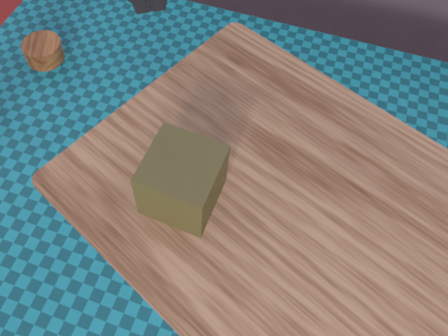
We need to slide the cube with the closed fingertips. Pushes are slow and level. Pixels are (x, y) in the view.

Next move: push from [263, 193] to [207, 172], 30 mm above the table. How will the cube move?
It slides, and turns counterclockwise by about 20° (seen from above).
